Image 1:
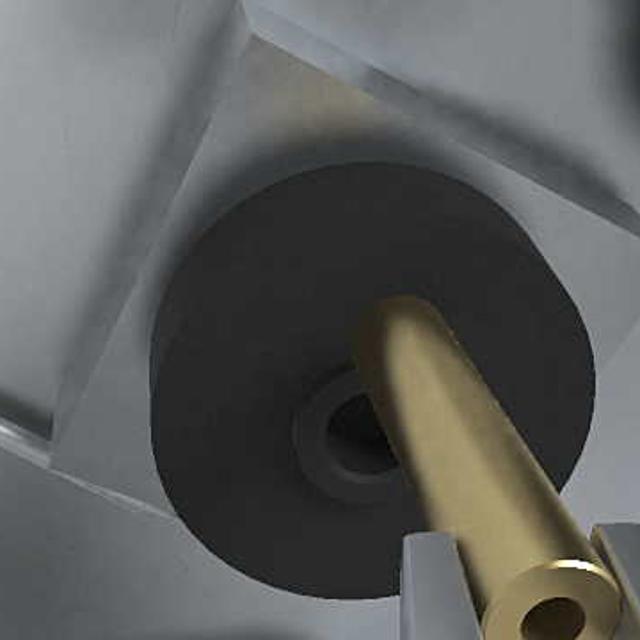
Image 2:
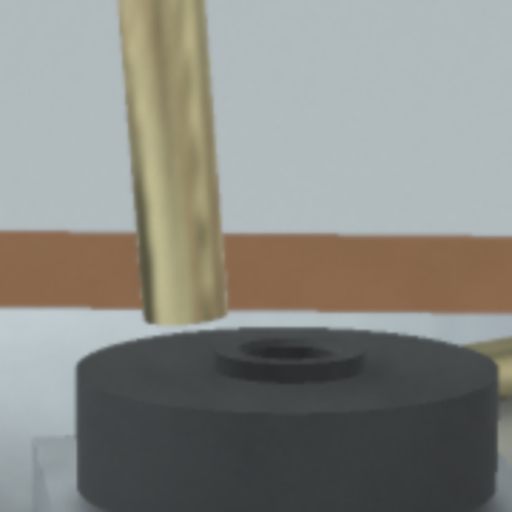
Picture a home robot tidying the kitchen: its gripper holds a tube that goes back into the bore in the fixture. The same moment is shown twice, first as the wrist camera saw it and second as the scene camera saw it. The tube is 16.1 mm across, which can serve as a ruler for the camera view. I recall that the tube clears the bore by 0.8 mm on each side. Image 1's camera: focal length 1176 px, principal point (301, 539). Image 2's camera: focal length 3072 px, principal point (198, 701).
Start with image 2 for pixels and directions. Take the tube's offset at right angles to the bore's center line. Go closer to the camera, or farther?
Farther.
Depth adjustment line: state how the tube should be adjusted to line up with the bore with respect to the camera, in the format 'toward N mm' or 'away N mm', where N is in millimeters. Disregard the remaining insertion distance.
away 12.1 mm
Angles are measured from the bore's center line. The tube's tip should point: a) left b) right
a
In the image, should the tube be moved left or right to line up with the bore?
Right
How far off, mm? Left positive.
19.9 mm
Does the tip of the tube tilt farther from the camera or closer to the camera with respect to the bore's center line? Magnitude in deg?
0°
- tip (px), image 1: (398, 342)
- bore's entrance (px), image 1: (375, 437)
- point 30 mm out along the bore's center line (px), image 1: (405, 534)
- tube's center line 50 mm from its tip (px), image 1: (483, 496)
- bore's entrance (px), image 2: (289, 348)
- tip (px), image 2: (185, 316)
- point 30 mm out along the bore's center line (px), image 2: (291, 193)
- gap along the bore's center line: 8.5 mm
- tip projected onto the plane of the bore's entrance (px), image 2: (185, 361)
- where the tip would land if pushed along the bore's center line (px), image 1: (389, 319)
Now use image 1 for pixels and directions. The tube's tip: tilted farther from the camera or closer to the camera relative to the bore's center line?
farther
